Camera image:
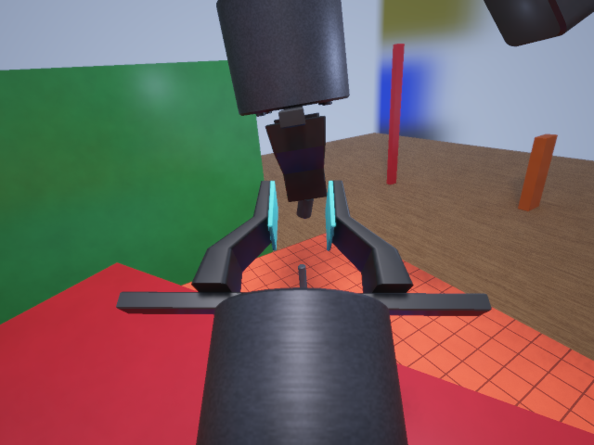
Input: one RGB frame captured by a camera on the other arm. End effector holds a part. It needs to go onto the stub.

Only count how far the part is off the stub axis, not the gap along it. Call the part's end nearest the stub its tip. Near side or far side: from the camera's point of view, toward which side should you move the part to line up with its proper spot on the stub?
Near side

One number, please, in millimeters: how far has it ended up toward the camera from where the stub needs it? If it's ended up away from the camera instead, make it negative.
-12.3 mm

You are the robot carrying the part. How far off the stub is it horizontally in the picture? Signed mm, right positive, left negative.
+3.7 mm

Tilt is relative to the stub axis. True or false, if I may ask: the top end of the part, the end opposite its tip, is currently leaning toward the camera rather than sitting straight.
True

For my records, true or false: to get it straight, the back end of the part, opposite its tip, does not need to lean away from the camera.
False

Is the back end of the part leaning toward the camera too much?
Yes

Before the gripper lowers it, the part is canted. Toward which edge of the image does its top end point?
Right
